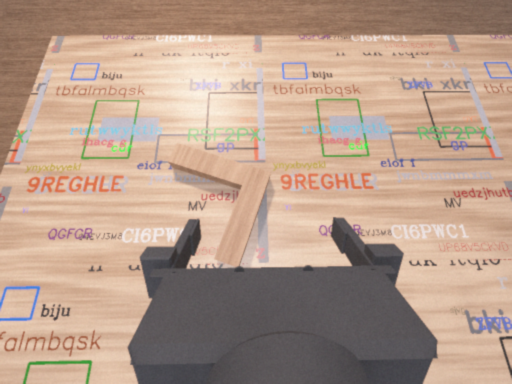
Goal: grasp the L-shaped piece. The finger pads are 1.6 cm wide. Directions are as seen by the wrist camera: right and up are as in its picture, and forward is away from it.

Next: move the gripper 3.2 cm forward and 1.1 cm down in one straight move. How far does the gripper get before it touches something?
All the way
